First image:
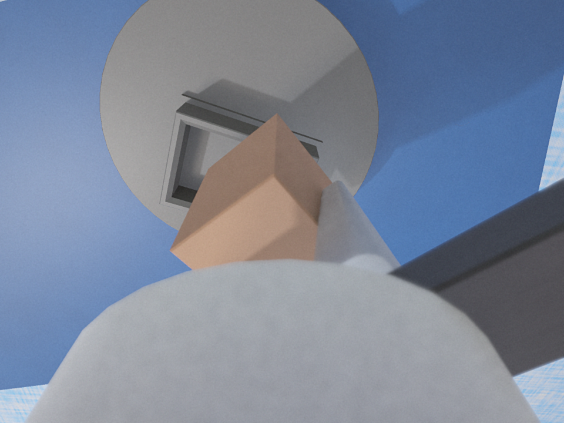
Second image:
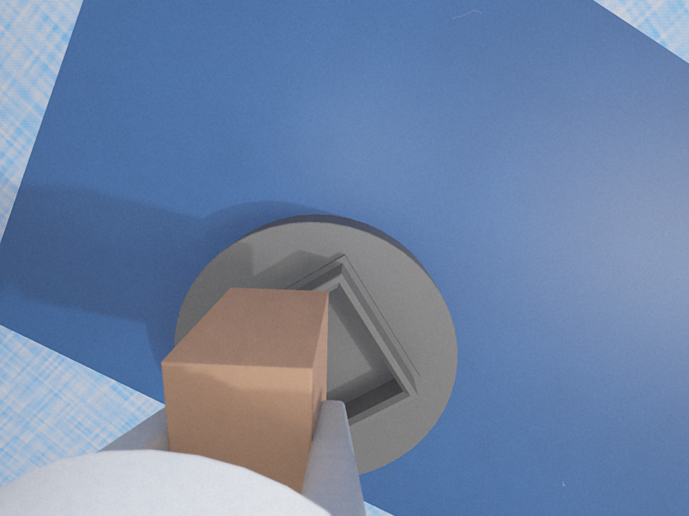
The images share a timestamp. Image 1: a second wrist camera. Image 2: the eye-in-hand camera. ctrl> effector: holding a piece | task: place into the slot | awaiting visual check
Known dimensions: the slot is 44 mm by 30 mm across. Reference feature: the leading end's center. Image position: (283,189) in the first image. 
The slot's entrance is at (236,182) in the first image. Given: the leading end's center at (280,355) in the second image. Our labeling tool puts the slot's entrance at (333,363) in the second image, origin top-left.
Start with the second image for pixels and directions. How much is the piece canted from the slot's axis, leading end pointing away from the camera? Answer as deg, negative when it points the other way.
0.0

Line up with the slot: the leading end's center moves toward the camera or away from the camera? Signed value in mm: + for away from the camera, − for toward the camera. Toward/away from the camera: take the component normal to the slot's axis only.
5.4

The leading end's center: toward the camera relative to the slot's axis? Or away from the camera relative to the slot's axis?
Toward

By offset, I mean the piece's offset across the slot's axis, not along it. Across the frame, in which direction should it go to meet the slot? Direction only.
right

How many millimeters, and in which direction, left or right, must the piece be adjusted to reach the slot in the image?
17.1 mm, right

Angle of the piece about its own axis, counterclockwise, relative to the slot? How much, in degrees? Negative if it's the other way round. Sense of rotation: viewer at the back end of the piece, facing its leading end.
-32.7
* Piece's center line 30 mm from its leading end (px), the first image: (284,241)
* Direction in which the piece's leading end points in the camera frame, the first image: [0.00, -0.51, 0.86]
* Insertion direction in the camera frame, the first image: [0.00, -0.51, 0.86]
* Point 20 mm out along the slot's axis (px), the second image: (329,398)
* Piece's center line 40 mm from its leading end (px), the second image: (245,446)
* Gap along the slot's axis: 11.6 mm
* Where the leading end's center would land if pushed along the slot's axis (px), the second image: (286,338)
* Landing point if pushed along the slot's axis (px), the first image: (283,175)
